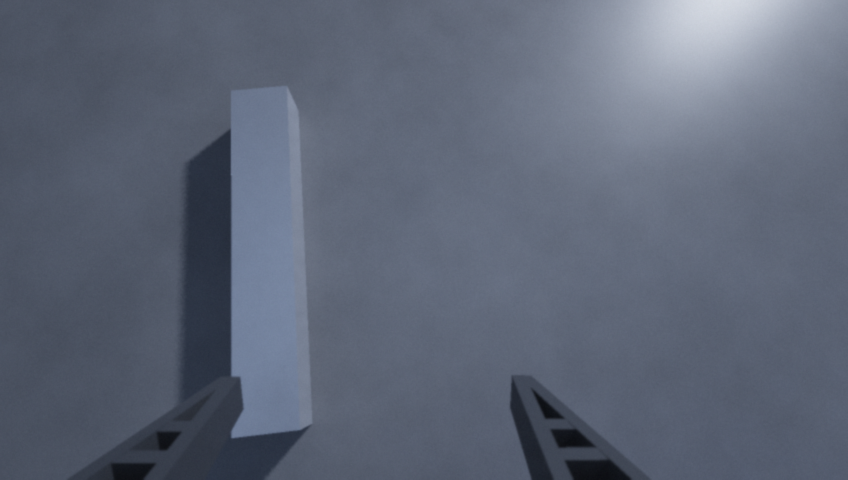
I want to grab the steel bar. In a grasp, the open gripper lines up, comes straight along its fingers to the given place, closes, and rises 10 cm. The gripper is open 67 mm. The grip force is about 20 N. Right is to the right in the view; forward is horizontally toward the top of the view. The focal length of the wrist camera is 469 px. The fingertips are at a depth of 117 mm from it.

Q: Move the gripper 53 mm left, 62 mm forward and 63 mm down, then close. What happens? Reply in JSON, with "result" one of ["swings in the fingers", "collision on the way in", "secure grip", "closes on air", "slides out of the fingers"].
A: {"result": "secure grip"}
